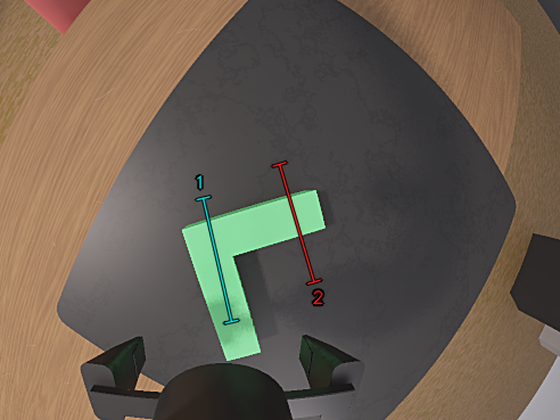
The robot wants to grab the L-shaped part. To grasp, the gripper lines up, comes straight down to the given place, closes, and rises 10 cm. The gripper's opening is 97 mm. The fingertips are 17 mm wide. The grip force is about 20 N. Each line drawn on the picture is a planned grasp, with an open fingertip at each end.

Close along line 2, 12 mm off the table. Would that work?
Yes.
